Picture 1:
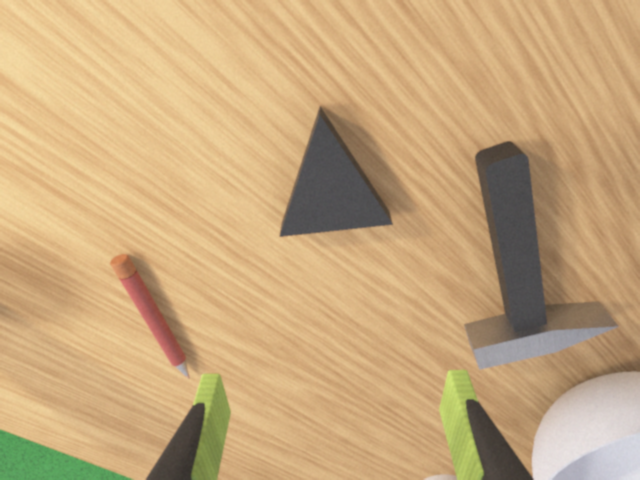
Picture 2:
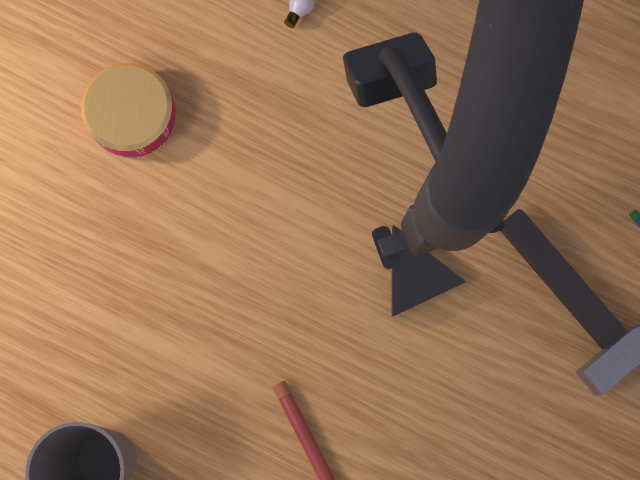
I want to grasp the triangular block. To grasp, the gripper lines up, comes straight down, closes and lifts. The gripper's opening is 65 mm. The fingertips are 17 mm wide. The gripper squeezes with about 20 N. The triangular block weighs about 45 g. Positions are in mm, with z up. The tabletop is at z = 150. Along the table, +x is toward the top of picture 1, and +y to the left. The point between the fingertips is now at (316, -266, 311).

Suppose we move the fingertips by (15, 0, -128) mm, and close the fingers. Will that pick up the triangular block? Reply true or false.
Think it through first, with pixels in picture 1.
Open fingertips: (269, 168) and (388, 164)
Their height above the table: 33 mm
Way in: clear.
Between the pads: nothing. They close 16 mm short of it.
Answer: false

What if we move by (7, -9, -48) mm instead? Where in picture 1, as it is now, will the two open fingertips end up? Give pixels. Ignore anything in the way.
(272, 275) and (439, 271)

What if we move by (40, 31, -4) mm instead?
(85, 284) and (342, 278)

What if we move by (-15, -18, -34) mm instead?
(295, 338) and (461, 335)

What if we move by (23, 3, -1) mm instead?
(204, 338) and (444, 334)
